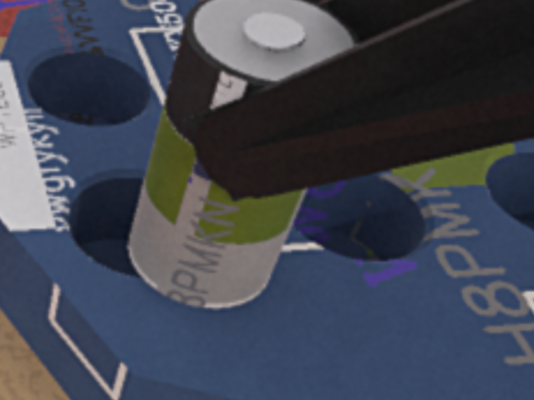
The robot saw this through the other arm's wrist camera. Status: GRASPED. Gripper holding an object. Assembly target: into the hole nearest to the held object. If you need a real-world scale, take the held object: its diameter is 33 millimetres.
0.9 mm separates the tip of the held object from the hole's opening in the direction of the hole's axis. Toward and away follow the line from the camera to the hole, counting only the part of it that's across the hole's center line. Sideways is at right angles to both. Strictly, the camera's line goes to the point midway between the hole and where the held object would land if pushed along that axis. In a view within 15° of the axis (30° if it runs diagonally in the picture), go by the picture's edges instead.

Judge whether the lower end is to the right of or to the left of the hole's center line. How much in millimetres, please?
15 mm right

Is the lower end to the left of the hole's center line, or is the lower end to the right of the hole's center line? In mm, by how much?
15 mm right

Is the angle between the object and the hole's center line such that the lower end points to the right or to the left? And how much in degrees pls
0°

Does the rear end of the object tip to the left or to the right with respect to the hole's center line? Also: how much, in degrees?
0°

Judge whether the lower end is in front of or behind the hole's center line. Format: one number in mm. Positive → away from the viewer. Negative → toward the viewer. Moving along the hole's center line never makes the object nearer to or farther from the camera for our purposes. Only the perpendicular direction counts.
-7

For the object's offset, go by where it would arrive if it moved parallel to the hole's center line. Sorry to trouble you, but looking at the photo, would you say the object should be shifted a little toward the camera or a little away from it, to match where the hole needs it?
away

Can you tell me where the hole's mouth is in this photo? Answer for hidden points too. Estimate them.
[139, 220]

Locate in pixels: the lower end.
[198, 255]

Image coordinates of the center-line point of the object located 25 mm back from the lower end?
[225, 176]

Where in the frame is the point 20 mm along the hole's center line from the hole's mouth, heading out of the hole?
[155, 158]

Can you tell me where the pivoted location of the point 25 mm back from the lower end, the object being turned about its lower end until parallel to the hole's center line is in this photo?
[224, 176]

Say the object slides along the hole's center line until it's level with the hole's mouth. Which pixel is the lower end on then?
[197, 257]

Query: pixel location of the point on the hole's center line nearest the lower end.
[140, 217]
